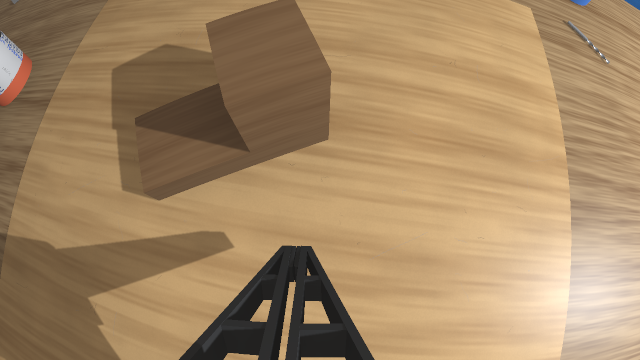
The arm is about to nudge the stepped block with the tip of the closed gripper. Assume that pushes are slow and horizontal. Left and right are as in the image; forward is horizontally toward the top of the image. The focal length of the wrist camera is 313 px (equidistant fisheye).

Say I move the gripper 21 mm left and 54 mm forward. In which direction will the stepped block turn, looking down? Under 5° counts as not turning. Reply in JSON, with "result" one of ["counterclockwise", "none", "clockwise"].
{"result": "none"}

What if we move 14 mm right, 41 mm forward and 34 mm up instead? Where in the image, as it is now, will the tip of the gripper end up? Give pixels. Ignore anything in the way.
[334, 117]

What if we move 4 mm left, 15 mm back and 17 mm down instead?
[289, 288]

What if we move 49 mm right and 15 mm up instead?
[432, 248]

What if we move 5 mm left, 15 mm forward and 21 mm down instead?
[289, 224]

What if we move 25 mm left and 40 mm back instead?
[233, 349]
